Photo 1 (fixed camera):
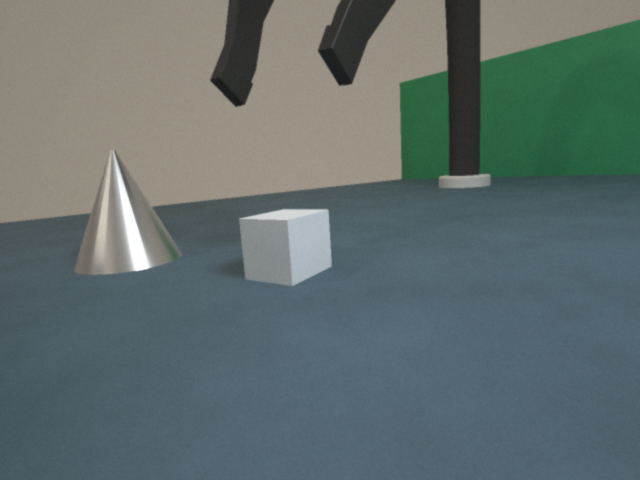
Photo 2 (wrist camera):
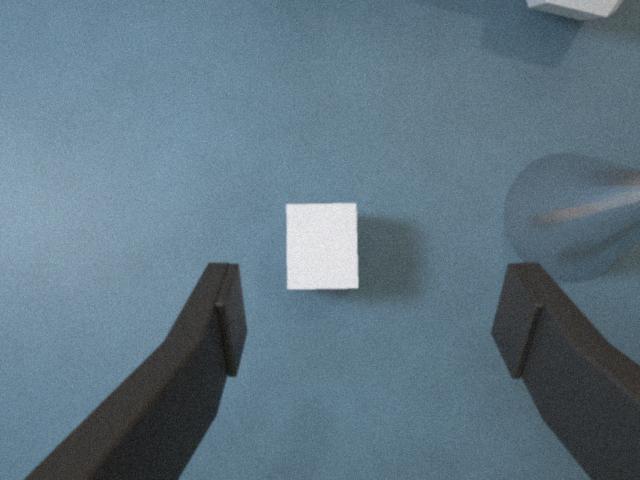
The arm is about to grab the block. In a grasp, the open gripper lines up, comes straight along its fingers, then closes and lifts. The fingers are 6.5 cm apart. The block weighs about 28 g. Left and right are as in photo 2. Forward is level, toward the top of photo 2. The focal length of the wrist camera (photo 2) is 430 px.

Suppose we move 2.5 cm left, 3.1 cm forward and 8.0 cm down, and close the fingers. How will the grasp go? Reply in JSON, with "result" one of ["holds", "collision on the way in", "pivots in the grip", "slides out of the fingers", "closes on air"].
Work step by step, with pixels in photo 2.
Open fingertips: (225, 219) and (370, 219)
Their height above the table: 1.8 cm
Way in: clear.
The fingers overlap it by 2.3 cm from their tips.
Width at the pads: 2.8 cm
Once gripped, the pads press on it head-on.
Weight: about 28 g
Center of mass: (322, 248)
The pads can hold that.
Answer: {"result": "holds"}
